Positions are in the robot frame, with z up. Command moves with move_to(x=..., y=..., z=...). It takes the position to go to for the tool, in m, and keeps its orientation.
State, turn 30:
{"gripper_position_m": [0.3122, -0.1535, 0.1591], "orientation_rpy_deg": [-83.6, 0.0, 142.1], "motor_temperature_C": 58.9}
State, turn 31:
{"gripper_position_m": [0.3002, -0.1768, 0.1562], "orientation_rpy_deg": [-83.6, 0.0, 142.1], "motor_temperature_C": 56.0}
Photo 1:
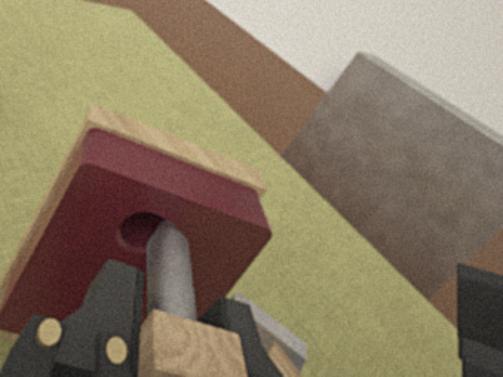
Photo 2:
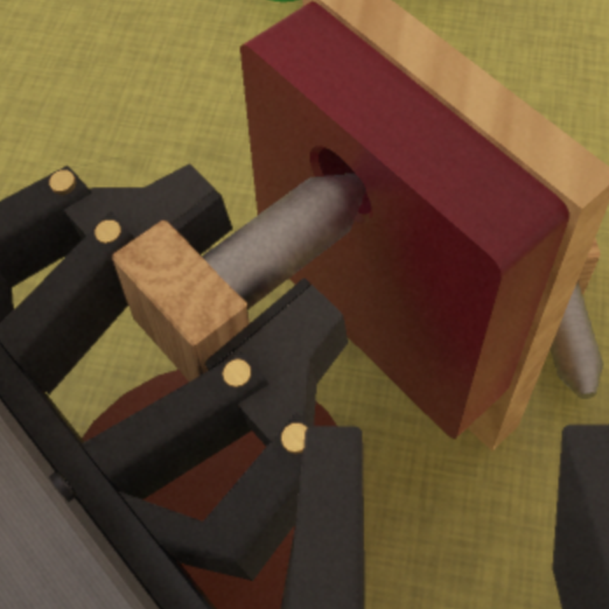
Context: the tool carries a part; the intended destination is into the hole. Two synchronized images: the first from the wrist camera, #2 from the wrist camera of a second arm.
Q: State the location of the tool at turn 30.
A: [0.3122, -0.1535, 0.1591]
